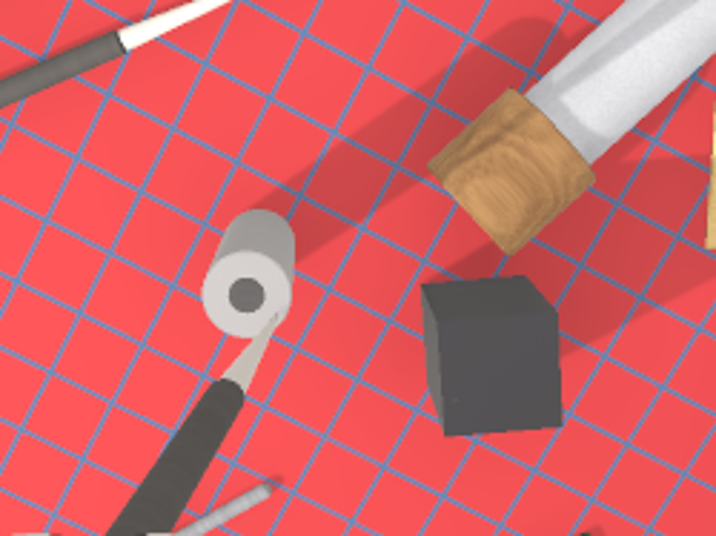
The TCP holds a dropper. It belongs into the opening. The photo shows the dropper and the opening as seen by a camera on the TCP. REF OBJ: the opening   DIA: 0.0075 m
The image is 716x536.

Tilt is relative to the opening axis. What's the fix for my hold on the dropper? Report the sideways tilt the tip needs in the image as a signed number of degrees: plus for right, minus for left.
-7°

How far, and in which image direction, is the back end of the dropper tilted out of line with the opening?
7° to the left

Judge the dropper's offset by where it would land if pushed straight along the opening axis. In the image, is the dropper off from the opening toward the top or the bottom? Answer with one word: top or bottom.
bottom

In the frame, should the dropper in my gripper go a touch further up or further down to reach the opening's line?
up

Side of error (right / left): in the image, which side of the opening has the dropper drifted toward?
Right
